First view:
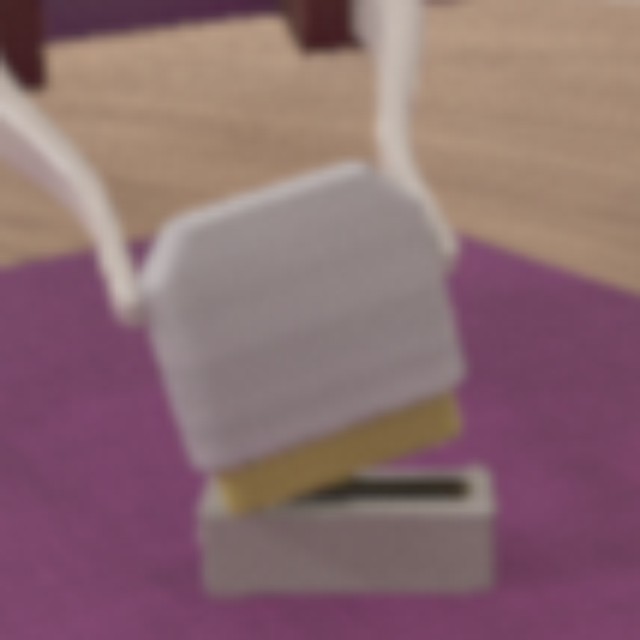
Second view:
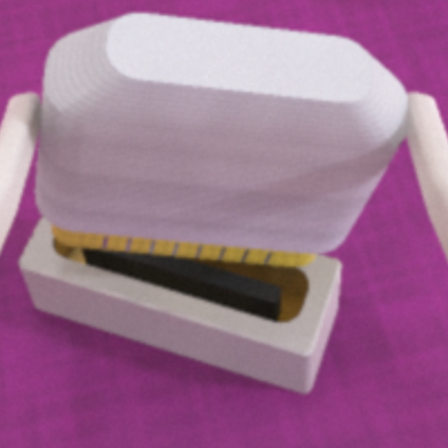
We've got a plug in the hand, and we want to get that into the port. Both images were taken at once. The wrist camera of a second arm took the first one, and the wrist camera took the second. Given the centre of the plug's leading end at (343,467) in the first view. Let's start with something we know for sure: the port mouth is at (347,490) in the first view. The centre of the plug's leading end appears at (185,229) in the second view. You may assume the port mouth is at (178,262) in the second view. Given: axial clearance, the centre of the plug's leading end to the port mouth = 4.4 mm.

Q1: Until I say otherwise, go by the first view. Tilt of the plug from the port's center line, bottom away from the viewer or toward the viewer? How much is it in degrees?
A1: 0°

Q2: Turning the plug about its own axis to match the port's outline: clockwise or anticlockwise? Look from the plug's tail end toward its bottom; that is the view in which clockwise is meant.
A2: Clockwise

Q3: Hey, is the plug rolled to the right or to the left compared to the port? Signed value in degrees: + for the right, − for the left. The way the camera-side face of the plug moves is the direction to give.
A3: 19

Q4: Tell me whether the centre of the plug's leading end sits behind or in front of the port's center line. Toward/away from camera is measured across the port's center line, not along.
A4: In front

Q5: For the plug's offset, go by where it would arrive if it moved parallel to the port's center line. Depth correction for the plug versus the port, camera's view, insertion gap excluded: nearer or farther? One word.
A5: farther

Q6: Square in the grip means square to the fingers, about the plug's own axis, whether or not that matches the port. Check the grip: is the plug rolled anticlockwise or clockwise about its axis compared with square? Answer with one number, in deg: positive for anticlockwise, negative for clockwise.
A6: -1

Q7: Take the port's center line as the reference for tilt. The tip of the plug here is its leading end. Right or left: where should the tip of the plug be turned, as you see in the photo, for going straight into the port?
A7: left

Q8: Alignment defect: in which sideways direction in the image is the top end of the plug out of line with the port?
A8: Left
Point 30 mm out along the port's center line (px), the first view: (341,274)
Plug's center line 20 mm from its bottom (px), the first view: (304,326)
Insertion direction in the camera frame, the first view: [0.02, 0.87, 0.48]
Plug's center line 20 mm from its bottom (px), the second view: (212,148)
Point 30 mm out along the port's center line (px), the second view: (158,124)
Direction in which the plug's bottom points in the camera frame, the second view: [-0.17, 0.53, 0.83]
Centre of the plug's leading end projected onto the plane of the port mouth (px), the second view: (188,246)
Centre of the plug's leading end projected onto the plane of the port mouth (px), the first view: (344,497)

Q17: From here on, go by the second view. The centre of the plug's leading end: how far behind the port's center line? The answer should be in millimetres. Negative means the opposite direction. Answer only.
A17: 2.0
